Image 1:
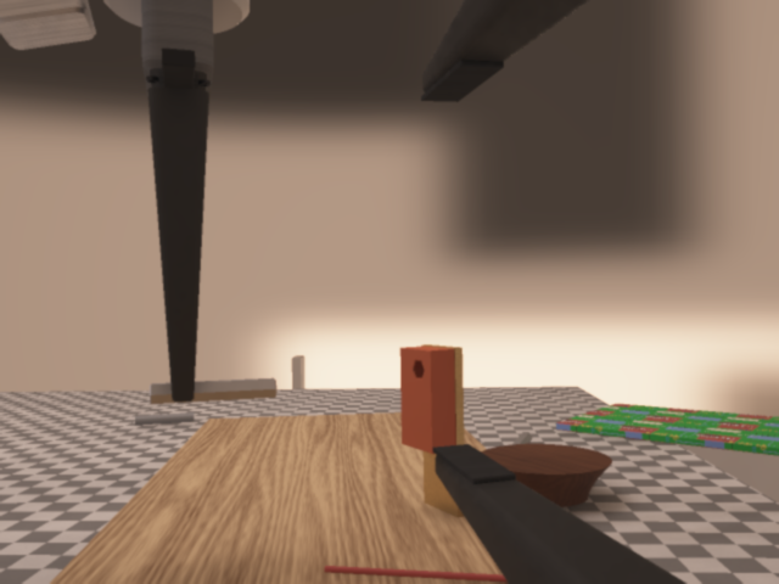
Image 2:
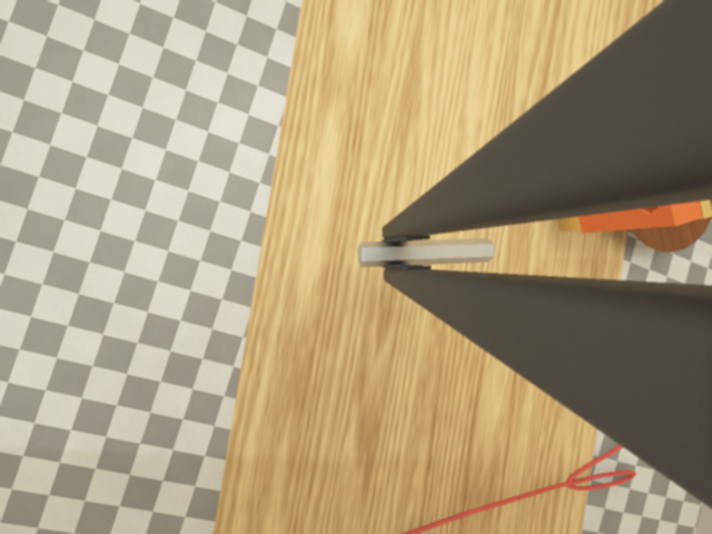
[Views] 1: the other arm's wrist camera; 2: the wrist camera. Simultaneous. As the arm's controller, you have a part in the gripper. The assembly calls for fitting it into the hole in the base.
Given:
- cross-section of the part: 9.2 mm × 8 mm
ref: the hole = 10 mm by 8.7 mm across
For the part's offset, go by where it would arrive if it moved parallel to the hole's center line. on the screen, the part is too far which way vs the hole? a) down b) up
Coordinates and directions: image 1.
a
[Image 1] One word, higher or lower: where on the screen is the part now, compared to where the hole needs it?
lower
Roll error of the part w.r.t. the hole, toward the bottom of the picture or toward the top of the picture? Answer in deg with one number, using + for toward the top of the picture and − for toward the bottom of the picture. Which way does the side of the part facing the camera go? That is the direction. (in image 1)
0.0
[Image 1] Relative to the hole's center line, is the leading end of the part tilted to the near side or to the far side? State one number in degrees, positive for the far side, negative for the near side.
-13.9
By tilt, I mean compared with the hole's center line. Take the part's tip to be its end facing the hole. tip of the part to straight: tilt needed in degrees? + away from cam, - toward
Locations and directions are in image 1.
+13.9°
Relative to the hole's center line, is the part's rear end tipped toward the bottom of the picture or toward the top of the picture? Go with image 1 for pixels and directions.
Up
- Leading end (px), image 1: (275, 387)
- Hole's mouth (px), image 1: (418, 369)
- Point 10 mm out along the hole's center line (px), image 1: (400, 371)
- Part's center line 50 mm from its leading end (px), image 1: (154, 393)
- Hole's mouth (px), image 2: (647, 201)
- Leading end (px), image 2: (490, 250)
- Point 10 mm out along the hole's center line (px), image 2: (628, 207)
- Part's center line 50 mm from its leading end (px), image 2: (364, 254)
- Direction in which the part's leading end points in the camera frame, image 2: [0.97, -0.04, 0.23]
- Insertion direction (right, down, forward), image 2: [0.94, -0.28, 0.22]
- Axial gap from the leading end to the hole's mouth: 73.8 mm
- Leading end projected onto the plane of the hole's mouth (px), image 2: (641, 202)
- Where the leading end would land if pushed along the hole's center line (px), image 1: (418, 375)
